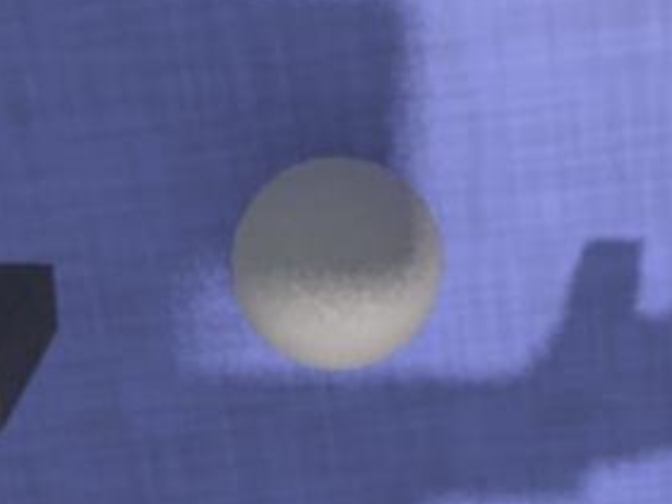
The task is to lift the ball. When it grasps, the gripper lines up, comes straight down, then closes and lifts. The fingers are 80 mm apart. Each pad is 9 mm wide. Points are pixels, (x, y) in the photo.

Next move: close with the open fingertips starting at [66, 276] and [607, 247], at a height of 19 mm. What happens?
It's held firmly, and lifts cleanly.
